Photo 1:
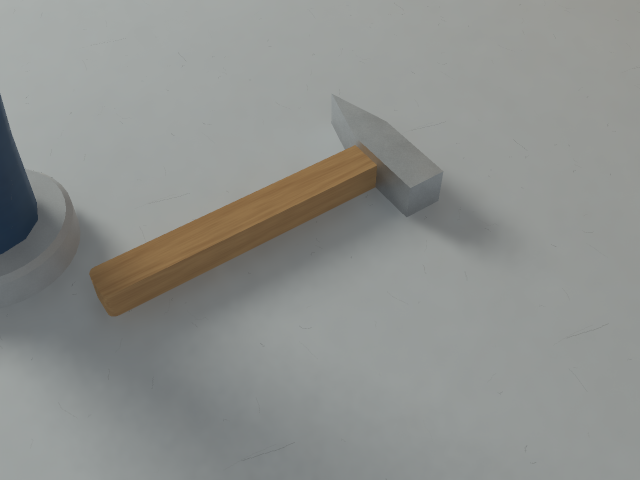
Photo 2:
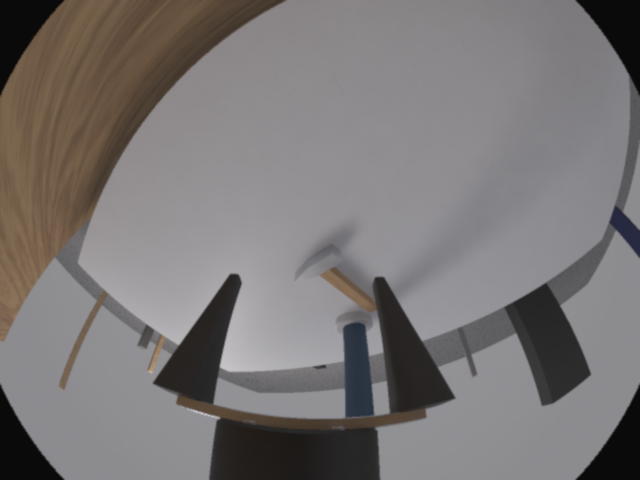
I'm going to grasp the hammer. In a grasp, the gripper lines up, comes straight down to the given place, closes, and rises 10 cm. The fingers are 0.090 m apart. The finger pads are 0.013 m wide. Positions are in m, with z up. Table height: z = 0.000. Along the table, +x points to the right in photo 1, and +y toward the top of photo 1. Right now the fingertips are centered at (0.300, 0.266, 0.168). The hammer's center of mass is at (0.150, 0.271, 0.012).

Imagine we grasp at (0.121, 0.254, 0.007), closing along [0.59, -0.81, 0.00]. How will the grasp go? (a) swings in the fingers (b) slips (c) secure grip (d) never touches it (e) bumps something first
c
